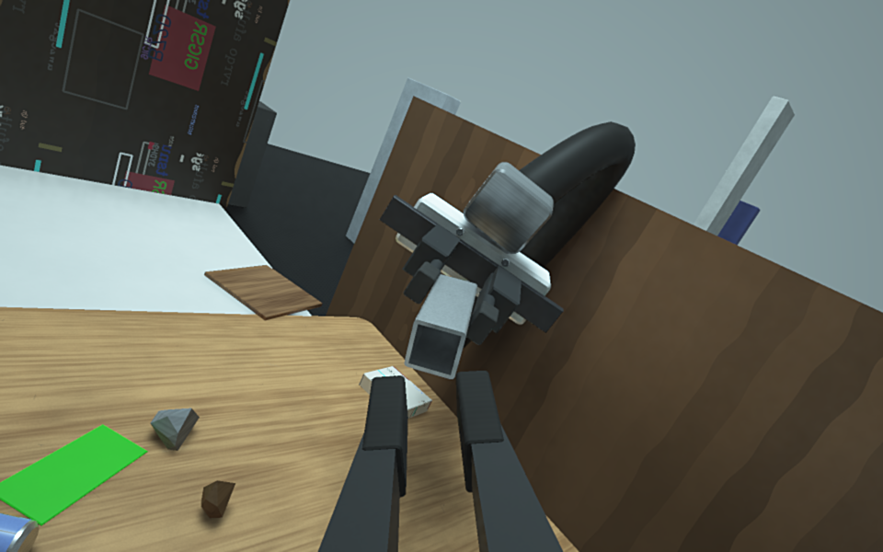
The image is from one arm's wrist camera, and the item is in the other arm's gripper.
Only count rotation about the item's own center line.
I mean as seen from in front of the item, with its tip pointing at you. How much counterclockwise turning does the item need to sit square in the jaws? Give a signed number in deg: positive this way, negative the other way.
-19

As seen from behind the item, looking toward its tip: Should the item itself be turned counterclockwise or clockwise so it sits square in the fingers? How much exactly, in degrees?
19° counterclockwise

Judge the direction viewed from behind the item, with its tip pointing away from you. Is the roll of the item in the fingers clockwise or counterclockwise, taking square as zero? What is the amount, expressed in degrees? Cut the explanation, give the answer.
19° clockwise
